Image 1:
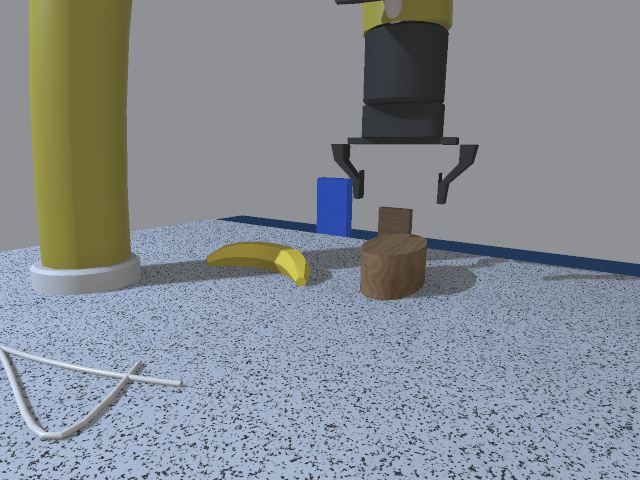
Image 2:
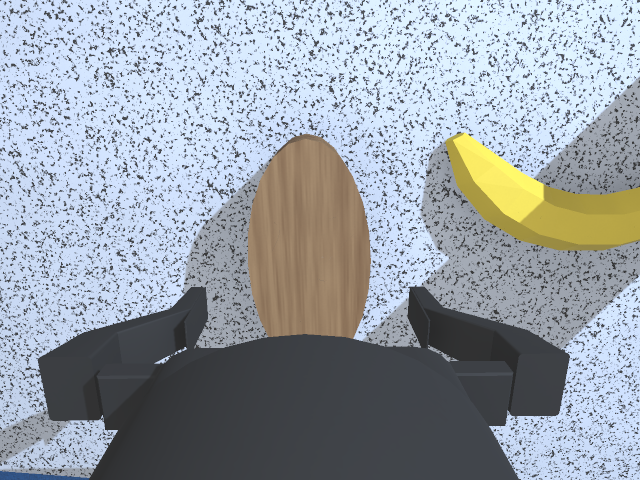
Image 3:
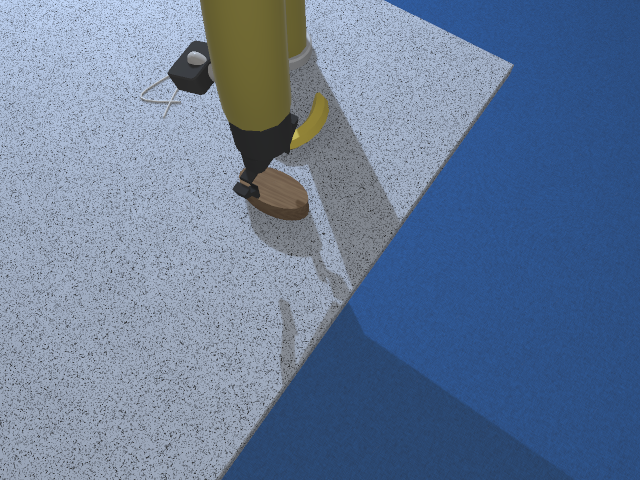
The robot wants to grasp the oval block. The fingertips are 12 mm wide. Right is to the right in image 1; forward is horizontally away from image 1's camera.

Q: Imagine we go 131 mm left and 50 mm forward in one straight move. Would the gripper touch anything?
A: No
